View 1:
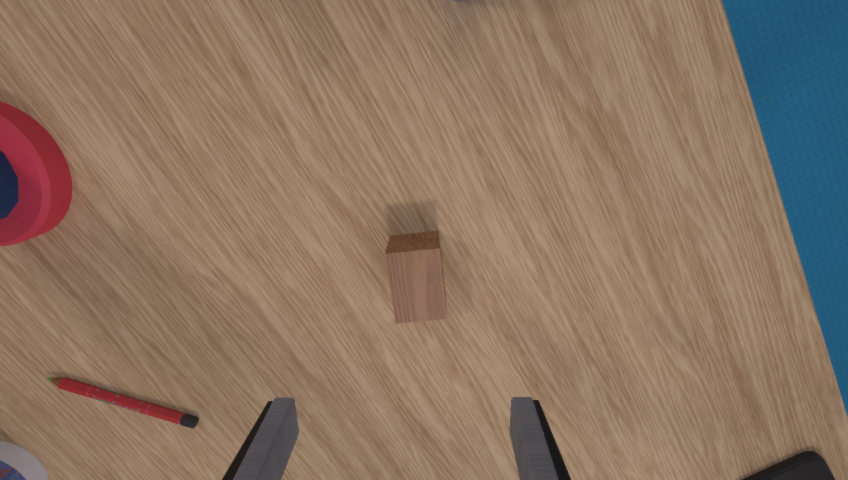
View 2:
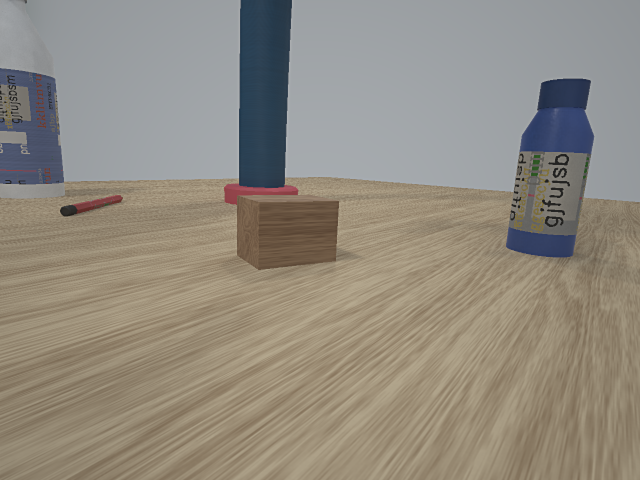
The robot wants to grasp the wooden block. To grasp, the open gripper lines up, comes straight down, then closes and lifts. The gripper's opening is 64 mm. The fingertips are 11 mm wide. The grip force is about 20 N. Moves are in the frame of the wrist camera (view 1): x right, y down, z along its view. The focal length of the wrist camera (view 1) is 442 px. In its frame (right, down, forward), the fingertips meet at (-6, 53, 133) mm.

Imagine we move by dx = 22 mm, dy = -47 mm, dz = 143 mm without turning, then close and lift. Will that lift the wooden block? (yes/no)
no

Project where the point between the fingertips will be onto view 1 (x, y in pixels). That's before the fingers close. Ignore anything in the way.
(448, 249)
